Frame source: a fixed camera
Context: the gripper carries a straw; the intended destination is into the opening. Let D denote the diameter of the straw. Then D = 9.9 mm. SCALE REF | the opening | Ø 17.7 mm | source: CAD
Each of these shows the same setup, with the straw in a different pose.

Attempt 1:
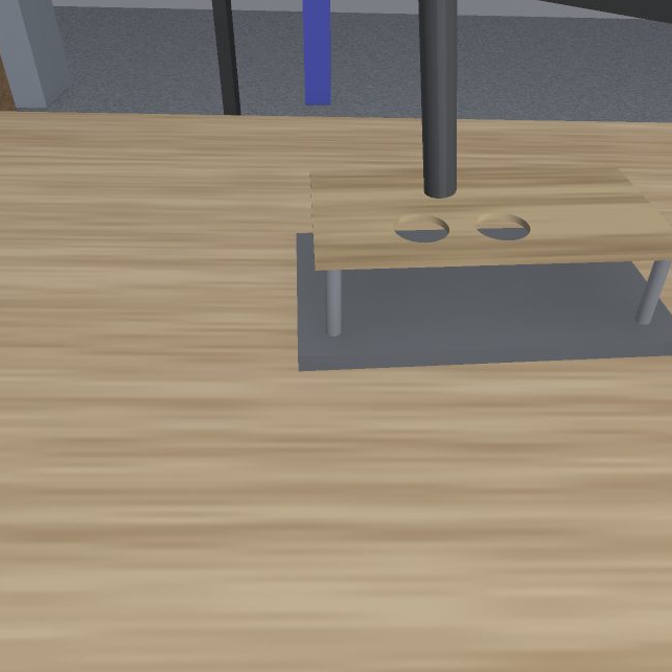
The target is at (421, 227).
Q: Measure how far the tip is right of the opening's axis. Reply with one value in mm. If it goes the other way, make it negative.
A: 5

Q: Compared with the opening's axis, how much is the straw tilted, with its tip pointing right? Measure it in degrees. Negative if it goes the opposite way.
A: 6
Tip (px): (440, 190)

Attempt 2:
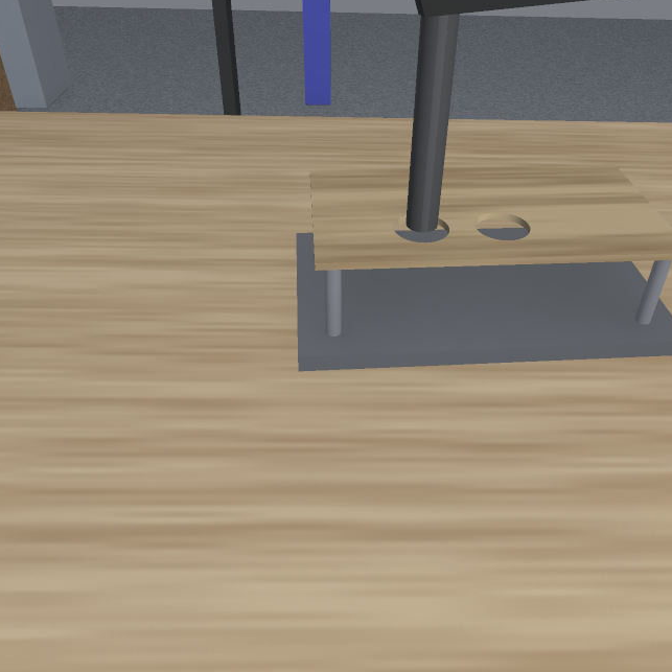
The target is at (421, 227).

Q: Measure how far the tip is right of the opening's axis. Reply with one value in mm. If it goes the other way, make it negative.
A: 0

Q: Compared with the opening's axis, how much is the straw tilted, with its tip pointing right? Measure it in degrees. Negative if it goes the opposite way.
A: 0
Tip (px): (421, 224)

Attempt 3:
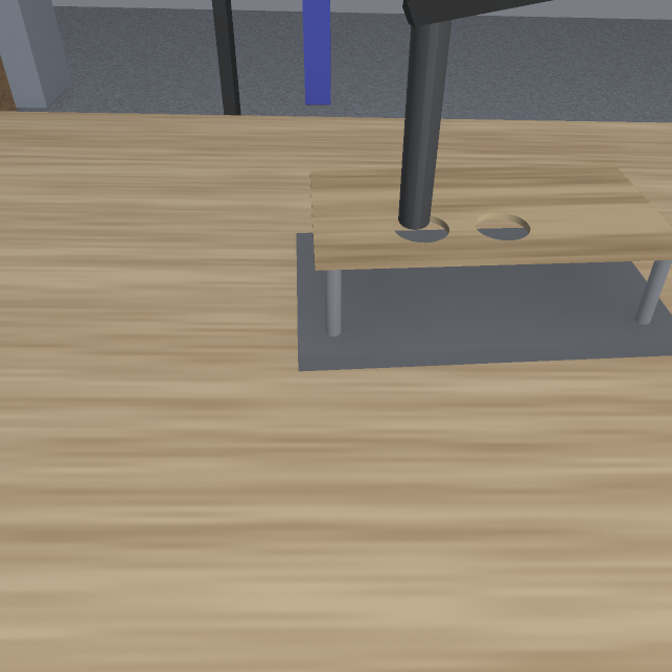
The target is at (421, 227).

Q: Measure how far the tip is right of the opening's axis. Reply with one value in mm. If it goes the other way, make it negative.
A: -3

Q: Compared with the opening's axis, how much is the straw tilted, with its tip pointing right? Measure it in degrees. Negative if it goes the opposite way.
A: 0
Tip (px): (414, 219)

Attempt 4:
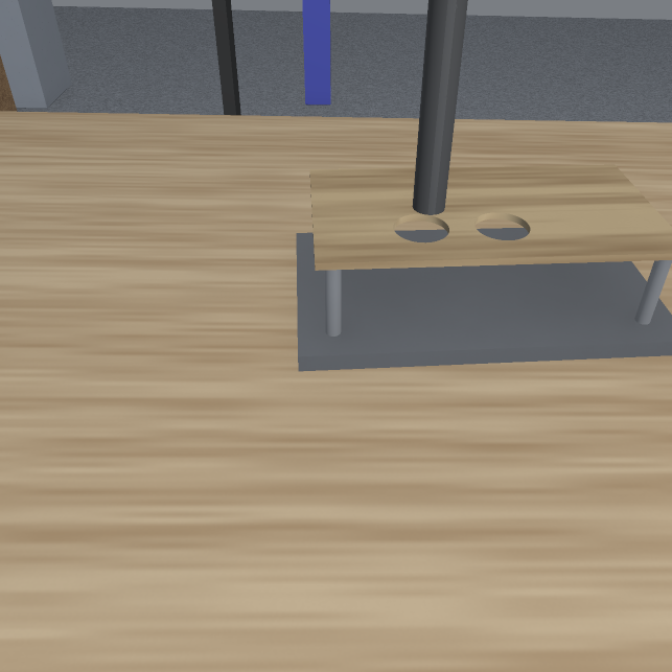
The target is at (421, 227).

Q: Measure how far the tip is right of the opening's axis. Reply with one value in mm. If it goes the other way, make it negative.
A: 2

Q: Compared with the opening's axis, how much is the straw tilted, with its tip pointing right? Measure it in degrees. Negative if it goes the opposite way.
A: 0
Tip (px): (428, 207)

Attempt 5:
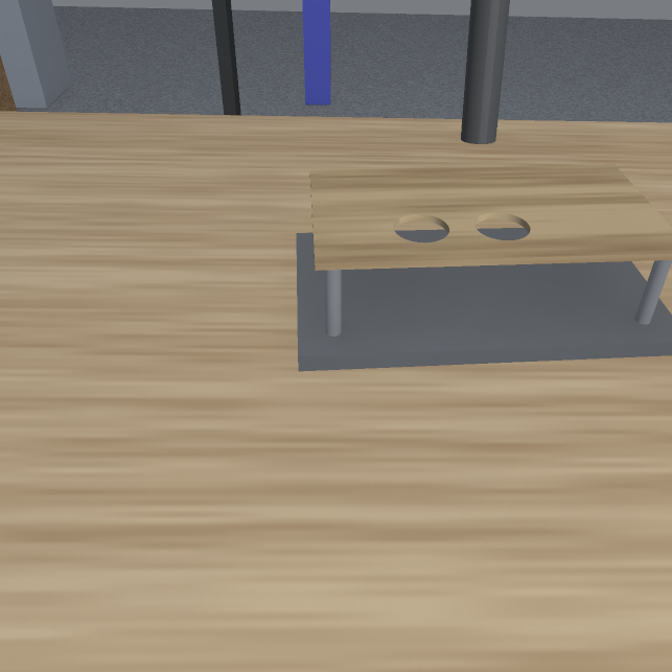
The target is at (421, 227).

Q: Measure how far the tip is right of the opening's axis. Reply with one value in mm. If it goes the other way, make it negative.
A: 14

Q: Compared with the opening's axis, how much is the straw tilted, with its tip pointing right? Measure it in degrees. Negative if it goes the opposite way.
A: 2
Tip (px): (478, 139)

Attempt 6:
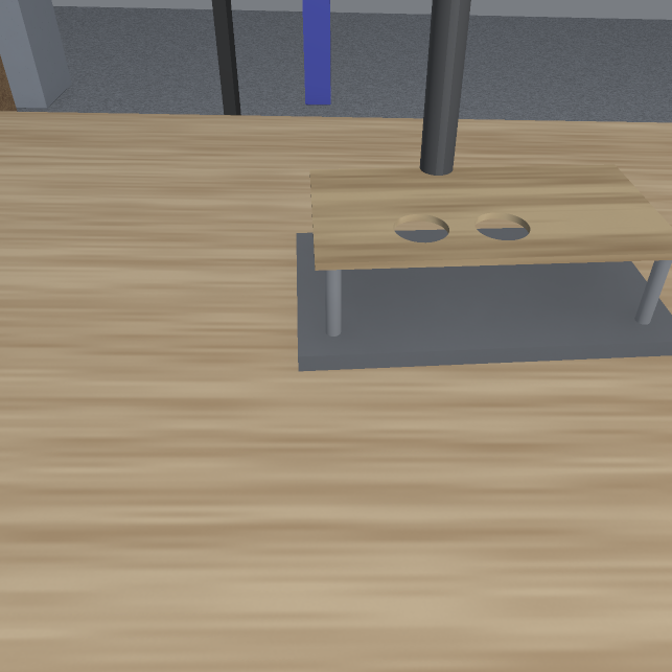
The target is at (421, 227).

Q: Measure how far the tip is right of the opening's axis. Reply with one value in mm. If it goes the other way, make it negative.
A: 3

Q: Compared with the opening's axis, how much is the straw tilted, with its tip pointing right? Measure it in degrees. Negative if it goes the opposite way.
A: 0
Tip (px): (436, 168)

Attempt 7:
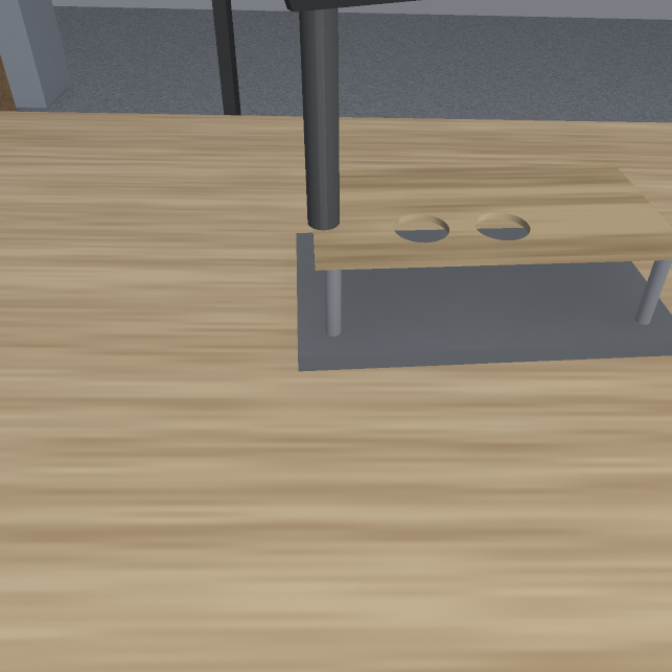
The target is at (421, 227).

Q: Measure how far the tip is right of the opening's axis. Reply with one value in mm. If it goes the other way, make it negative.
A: -31

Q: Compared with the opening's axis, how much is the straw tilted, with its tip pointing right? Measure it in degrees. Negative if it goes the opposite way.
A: 0
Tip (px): (323, 221)
